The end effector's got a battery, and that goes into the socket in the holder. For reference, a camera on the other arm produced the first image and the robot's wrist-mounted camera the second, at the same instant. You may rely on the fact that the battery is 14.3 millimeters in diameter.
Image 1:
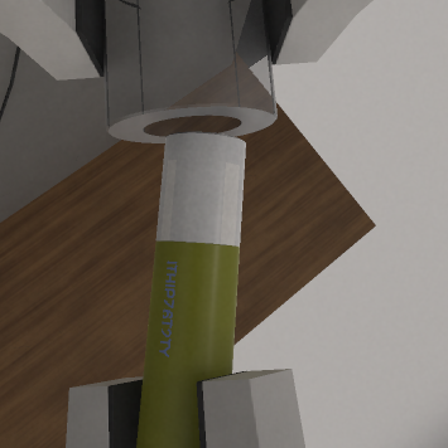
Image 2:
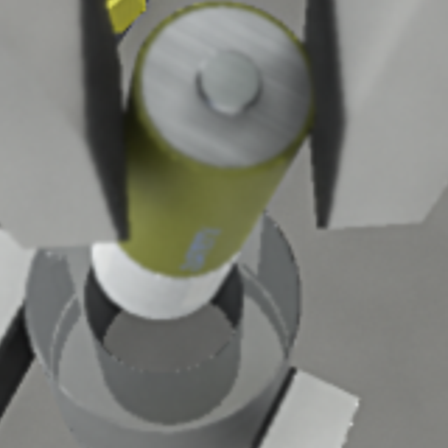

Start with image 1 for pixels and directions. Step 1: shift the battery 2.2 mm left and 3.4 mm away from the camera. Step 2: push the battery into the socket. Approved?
No. That move goes the wrong way. Tilt the battery's back end 8.6° right, pivoting on its tip. Move the battery 2.2 mm left and 3.4 mm toward the camera. Then guide it straight in.

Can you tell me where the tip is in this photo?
[206, 139]

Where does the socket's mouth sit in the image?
[192, 126]

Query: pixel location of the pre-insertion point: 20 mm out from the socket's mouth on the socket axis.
[201, 245]

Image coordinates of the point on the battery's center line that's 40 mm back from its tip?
[187, 383]

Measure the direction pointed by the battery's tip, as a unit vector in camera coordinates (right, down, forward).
[0.06, -0.96, 0.29]

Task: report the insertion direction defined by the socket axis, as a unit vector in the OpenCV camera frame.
[-0.09, -0.96, 0.28]

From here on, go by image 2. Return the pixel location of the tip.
[159, 254]

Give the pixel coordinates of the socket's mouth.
[164, 295]

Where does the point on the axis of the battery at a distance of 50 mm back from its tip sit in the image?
[227, 86]

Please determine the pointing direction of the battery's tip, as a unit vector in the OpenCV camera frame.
[-0.22, 0.25, 0.94]

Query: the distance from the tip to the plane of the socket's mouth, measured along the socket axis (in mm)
1.7 mm

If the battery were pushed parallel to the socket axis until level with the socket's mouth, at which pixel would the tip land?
[160, 259]

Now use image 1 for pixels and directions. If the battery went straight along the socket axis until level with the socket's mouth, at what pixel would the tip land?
[205, 129]
